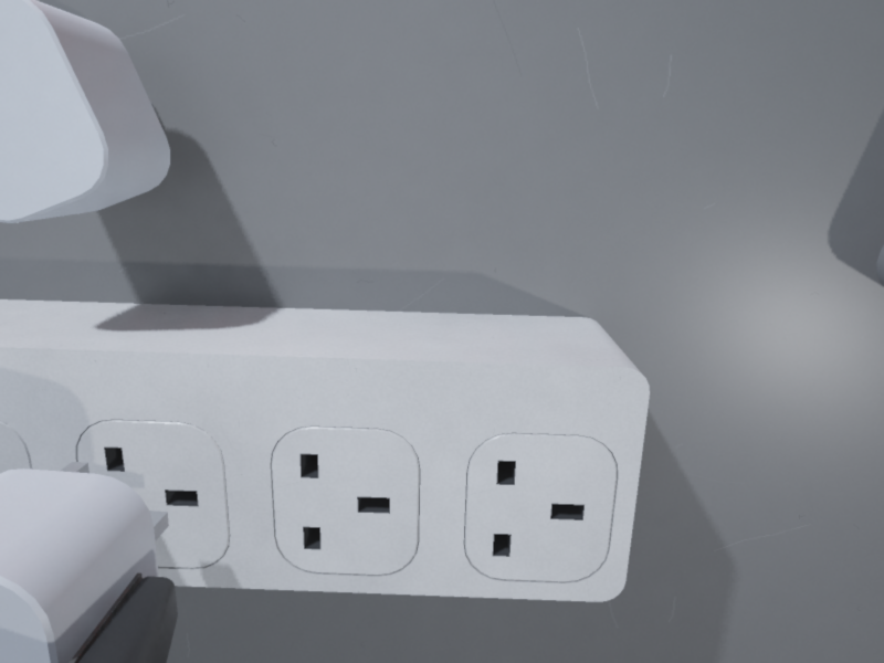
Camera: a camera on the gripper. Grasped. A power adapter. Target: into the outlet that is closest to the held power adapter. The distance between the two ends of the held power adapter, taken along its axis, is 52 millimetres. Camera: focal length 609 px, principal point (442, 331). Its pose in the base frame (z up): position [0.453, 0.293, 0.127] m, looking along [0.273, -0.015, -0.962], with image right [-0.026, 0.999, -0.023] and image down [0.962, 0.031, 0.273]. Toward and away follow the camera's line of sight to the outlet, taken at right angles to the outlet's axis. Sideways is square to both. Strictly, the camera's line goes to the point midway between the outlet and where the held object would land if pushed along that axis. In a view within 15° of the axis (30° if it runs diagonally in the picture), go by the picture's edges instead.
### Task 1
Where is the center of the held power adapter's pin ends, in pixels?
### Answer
(124, 514)
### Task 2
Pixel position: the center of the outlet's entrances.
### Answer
(154, 497)
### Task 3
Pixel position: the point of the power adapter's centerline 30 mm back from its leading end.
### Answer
(41, 596)
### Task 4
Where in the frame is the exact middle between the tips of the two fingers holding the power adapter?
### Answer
(46, 590)
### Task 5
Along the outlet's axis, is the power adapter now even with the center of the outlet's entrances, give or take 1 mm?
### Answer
no
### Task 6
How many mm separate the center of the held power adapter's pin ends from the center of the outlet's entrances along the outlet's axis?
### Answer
12 mm
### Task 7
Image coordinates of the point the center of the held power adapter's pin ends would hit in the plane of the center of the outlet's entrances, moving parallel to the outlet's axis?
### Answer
(147, 490)
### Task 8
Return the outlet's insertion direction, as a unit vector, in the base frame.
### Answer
[0.00, 0.00, -1.00]
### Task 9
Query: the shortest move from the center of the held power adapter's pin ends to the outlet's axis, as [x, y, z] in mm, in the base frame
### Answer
[2.0, 1.6, 0.0]
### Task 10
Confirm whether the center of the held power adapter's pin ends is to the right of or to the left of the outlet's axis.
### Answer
left
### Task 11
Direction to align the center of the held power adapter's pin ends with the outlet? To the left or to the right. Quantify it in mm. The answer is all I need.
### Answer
right, 3 mm
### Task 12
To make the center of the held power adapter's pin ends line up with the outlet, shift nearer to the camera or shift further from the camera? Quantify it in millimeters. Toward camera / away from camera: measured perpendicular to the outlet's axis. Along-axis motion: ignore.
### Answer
0 mm
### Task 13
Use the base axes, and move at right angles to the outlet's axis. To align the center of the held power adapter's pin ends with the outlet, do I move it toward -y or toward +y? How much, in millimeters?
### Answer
+y, 2 mm
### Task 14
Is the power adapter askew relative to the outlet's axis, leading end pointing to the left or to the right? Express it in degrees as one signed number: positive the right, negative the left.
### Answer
2.1
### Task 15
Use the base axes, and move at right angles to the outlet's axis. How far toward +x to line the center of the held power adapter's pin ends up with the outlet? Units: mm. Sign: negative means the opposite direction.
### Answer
2
